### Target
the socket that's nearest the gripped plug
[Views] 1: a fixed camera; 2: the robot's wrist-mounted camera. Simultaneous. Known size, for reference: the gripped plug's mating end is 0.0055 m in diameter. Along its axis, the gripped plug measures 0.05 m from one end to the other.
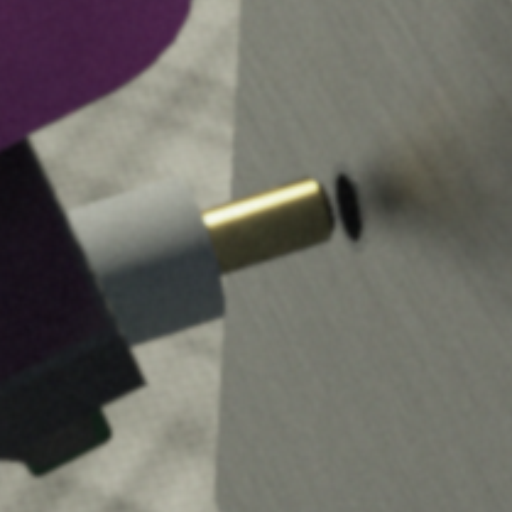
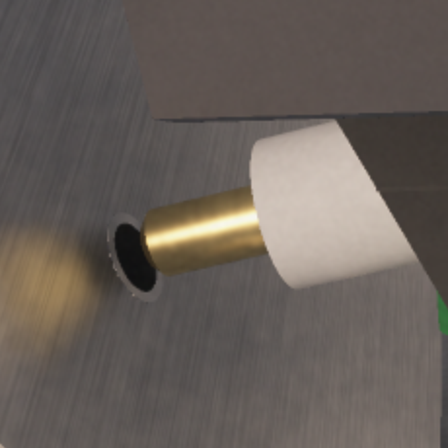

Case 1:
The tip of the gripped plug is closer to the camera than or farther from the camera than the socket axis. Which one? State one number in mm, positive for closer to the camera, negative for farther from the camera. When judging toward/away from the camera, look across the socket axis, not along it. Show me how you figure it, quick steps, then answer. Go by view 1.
View 1: tip at [326, 206], socket at [349, 207]
View 2: tip at [151, 244], socket at [135, 257]
Let g be the gap along the axis, d the offset away from view 1's camera, and s the offset downward in view 1
s ≈ -0.5 mm
In view 1 it looks 1.7 mm out along the axis: 0.95 g + 0.32 d = 1.7
In view 2 it looks -0.5 mm across the axis (down is positive): 0.98 d + 0.19 s = -0.5
Solving: g = 1.9 mm, d = -0.4 mm
Final answer: 0.4
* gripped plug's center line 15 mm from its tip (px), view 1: [151, 262]
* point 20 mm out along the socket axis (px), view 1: [113, 257]
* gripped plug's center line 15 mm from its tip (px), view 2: [329, 203]
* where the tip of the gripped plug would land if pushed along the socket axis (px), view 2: [130, 252]
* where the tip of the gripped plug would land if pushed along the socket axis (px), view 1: [349, 201]
